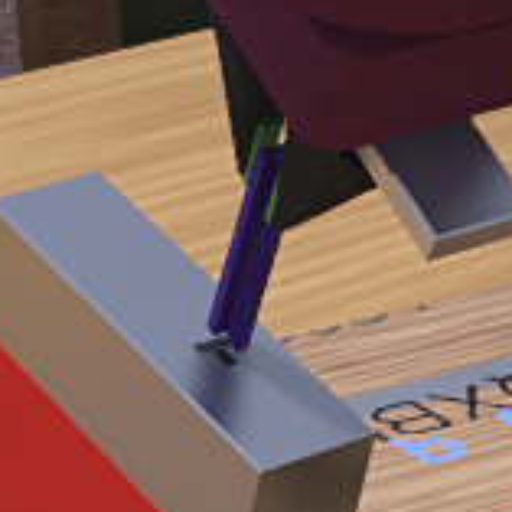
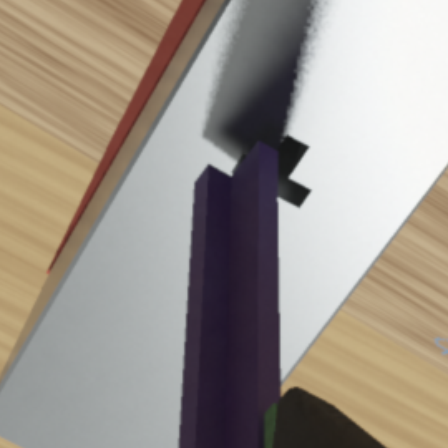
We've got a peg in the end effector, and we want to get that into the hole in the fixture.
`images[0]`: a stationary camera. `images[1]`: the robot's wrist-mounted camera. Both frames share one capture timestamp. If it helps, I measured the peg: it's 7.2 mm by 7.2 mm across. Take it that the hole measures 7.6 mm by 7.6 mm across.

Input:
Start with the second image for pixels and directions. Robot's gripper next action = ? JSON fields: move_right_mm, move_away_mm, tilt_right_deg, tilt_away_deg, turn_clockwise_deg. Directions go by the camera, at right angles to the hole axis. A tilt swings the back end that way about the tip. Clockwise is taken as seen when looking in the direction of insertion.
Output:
{"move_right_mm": 2.9, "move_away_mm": -0.2, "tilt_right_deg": -11, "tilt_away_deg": 11, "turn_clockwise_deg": -7}
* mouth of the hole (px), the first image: (220, 352)
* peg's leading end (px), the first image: (232, 336)
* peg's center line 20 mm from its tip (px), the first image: (253, 267)
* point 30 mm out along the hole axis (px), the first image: (249, 216)
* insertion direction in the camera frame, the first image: [-0.15, 0.85, 0.51]
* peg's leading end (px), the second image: (247, 170)
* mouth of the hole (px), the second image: (281, 165)
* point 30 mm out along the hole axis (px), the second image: (201, 392)
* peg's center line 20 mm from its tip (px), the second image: (245, 296)
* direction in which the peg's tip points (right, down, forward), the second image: [-0.02, -0.51, 0.86]
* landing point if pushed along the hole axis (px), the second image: (252, 156)
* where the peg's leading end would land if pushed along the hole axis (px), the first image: (230, 346)
